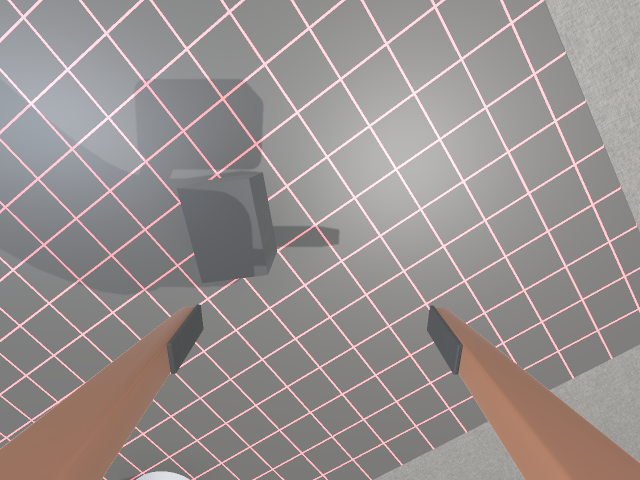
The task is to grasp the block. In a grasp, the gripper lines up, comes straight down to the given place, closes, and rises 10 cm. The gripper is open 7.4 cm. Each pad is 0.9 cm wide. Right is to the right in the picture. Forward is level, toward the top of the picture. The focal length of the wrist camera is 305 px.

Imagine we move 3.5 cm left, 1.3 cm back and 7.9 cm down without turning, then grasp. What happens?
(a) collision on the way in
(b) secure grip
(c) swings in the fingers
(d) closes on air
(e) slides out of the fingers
e

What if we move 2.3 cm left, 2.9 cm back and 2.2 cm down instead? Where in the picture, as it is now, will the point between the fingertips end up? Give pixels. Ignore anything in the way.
[261, 351]

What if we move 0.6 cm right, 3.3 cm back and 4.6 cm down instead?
[327, 326]

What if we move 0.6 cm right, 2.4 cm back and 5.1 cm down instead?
[327, 306]

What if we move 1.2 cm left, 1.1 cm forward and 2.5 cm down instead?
[286, 260]
